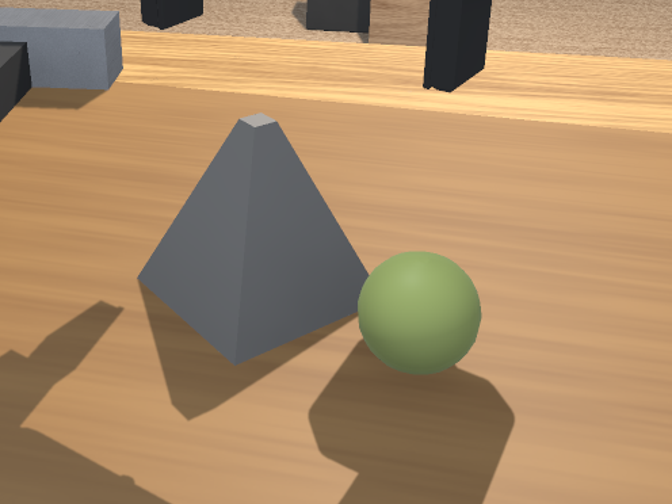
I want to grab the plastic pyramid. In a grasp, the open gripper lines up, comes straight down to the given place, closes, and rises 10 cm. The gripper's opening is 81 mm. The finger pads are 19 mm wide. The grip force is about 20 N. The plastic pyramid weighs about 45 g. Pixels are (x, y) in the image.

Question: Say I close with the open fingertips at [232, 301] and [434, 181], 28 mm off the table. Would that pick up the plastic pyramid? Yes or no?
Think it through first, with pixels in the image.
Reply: Way in: clear.
Between the pads: nothing. They close 4 mm to the side of it.
Answer: No
